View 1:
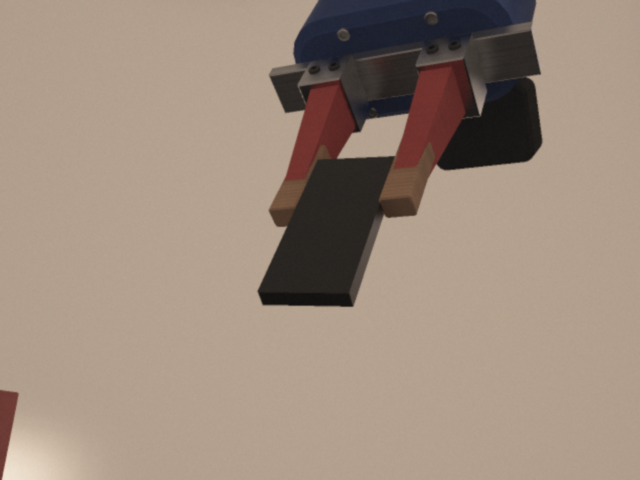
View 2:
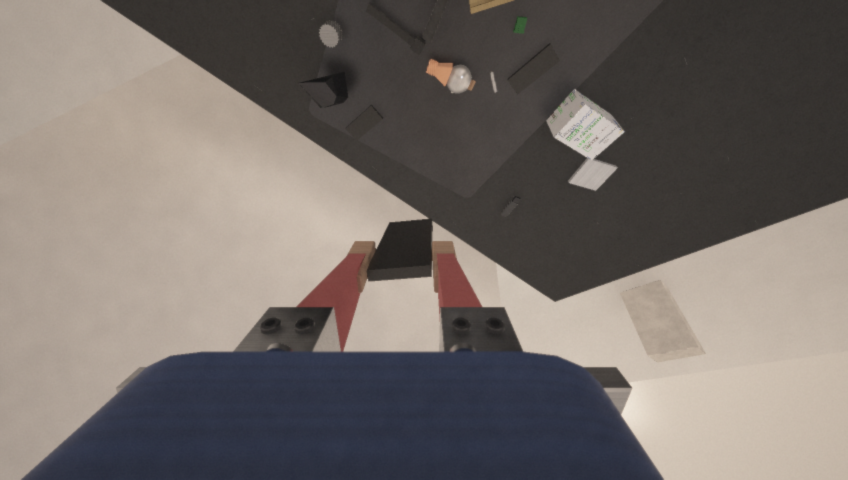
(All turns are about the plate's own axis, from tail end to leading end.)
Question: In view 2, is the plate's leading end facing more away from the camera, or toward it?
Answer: Away
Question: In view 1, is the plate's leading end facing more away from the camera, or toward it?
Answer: Toward
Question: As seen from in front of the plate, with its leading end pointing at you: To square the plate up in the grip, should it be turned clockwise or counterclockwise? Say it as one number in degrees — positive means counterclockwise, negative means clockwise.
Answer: 6
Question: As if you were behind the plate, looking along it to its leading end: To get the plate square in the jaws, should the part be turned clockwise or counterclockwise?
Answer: Clockwise
